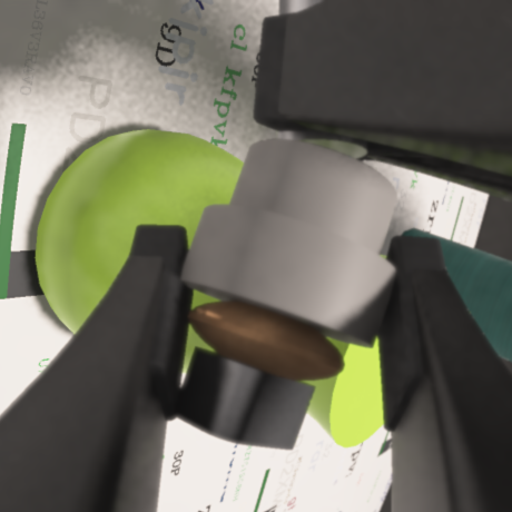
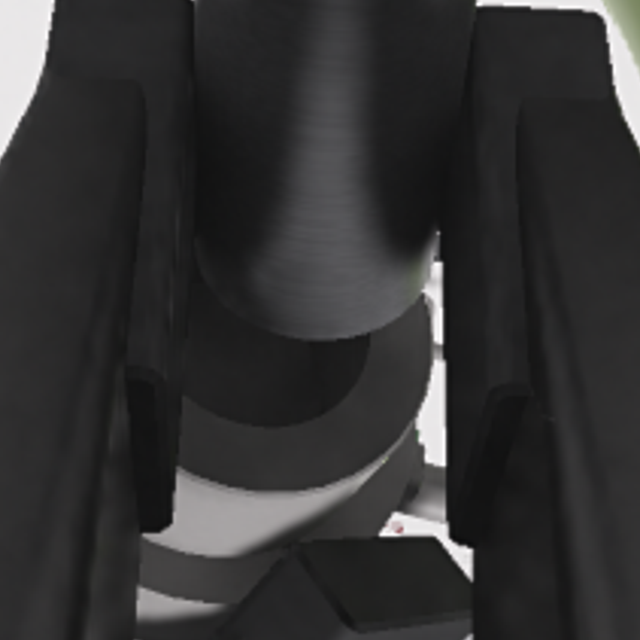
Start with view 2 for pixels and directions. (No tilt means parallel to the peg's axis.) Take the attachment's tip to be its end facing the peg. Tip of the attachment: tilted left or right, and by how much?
Right by 15°

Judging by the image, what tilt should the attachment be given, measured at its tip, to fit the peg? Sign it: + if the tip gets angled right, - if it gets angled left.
-15°

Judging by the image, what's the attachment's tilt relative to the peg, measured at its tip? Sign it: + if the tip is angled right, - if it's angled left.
15°

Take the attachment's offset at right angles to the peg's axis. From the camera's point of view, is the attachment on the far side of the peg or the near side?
The near side

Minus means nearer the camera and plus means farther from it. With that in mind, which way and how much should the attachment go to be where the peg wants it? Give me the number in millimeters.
+2.6 mm

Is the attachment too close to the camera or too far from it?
Too close

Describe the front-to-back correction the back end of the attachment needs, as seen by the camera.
Leaning toward the camera

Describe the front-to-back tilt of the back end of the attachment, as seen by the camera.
Leaning away from the camera

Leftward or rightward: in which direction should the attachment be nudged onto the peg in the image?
Rightward
